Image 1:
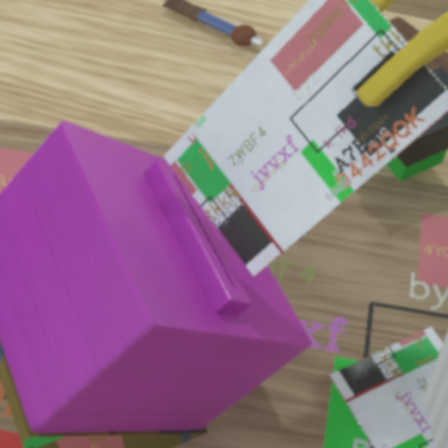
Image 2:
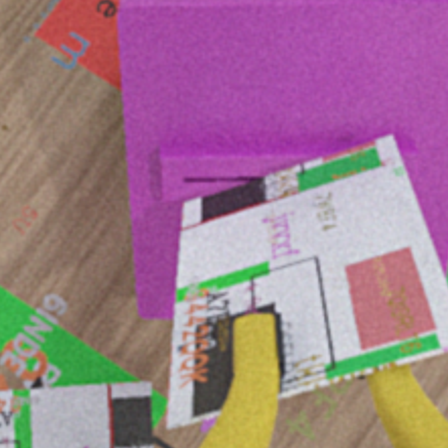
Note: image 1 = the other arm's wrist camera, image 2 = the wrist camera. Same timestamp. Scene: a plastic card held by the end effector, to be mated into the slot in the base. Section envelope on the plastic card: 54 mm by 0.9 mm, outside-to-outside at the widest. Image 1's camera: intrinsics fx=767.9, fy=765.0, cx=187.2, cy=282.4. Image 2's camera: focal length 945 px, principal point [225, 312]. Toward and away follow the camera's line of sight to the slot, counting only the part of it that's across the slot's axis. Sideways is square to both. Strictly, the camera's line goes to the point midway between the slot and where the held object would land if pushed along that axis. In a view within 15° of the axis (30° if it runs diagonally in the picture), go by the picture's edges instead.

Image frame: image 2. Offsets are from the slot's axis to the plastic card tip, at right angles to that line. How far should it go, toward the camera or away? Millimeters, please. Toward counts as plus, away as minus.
-6.5 mm

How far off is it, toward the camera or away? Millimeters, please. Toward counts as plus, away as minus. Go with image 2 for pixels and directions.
+6.5 mm

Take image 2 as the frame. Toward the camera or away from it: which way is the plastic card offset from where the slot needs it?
Toward

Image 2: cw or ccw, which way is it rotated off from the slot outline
ccw

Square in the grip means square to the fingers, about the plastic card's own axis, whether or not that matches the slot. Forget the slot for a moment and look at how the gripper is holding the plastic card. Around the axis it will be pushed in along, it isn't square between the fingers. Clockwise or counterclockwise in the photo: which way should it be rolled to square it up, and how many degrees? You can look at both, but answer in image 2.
clockwise, 20 degrees

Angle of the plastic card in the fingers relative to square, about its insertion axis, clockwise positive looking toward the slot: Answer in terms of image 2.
-20°

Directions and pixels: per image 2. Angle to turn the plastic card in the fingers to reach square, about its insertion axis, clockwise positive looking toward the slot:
+20°

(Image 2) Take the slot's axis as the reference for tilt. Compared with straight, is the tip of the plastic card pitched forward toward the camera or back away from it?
The tip is pitched back away from the camera.

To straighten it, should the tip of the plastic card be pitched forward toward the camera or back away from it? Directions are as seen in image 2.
The tip should be pitched forward toward the camera.
